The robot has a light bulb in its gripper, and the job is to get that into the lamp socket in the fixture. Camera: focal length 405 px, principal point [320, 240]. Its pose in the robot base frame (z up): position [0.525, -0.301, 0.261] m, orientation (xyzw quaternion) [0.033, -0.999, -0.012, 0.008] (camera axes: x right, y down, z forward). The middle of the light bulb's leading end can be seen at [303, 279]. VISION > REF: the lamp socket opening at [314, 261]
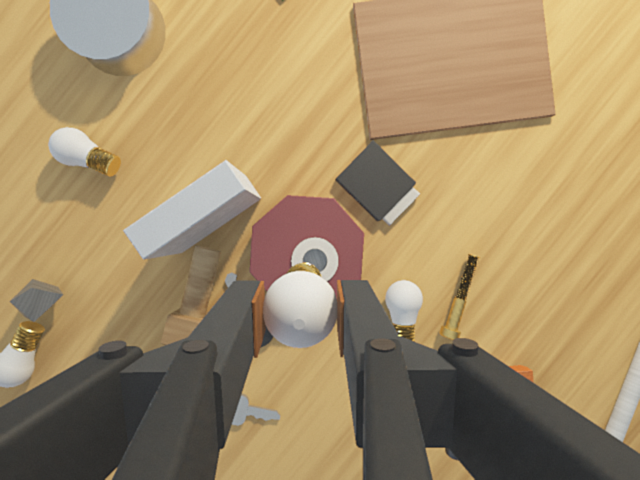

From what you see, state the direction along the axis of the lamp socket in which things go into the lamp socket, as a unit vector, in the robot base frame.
[0.00, 0.00, -1.00]
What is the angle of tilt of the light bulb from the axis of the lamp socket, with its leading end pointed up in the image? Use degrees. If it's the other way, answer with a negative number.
10.7
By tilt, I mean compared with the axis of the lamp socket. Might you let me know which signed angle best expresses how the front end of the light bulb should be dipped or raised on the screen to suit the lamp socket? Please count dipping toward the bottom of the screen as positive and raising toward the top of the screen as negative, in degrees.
+10.7°
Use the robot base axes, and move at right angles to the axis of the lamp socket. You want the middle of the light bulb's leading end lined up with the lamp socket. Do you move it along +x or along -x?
-x
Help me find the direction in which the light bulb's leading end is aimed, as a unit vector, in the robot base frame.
[0.00, -0.19, -0.98]
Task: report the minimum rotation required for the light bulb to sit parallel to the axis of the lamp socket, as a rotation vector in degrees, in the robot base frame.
[11, 0, 0]
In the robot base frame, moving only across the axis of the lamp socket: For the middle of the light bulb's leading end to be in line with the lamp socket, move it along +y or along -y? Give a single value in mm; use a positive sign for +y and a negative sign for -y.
-0.3
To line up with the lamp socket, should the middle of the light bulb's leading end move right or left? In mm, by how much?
4.3 mm right
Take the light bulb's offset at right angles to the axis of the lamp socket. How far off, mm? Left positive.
4.3 mm
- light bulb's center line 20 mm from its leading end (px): [301, 298]
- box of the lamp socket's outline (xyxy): [302, 248, 327, 273]
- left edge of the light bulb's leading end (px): [285, 279]
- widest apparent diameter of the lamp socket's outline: 25 px
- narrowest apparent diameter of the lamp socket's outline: 25 px
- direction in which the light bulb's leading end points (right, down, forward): [-0.01, -0.21, 0.98]
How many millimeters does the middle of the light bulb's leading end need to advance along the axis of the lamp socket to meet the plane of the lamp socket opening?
Hard to tell when looking along the axis: about 75 to 100 mm. A side view would settle it.
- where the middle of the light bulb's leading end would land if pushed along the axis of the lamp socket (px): [307, 261]
